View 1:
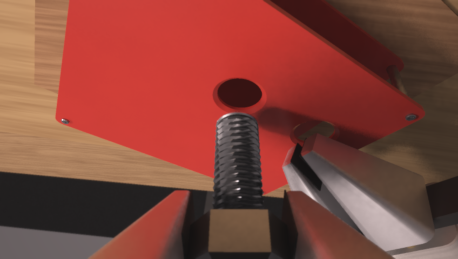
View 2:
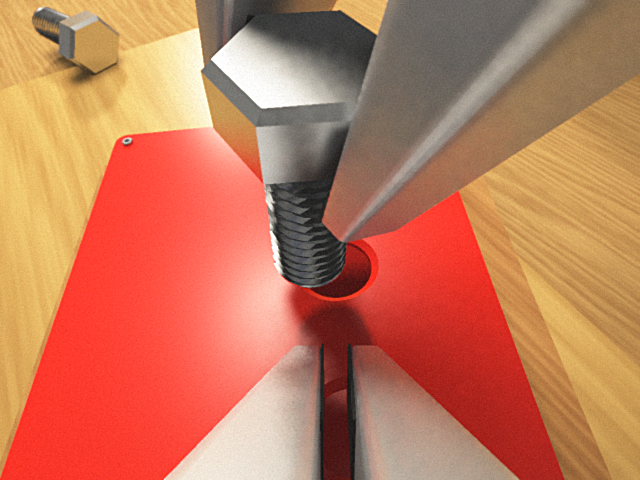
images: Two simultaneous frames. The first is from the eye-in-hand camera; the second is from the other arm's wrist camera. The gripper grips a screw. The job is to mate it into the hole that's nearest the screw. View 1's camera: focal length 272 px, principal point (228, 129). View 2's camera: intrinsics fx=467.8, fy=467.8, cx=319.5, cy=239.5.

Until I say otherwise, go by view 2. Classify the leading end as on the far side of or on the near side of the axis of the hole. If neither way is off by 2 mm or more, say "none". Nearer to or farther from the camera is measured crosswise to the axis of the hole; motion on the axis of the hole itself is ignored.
Near side

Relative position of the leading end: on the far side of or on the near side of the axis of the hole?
Near side

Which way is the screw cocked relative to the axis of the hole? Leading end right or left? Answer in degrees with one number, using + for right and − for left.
-3.9

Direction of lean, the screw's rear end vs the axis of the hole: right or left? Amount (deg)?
Right, 3.9°

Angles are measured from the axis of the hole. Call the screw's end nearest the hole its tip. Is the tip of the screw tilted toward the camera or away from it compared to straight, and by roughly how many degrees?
Away from the camera, 3.7°
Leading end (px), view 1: (237, 124)
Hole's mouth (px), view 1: (239, 97)
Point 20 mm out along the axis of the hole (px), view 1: (235, 132)
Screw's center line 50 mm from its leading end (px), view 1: (238, 233)
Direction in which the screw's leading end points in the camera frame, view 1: [0.01, -0.79, 0.62]
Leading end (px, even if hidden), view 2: (310, 259)
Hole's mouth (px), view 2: (336, 264)
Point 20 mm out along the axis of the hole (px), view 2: (332, 219)
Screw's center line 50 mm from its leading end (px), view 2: (306, 111)
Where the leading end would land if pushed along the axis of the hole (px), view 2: (313, 278)
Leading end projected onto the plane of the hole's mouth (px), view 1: (238, 109)

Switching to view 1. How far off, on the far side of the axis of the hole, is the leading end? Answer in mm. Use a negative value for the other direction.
8.2

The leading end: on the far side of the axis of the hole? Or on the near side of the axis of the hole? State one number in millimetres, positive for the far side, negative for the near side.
8.2
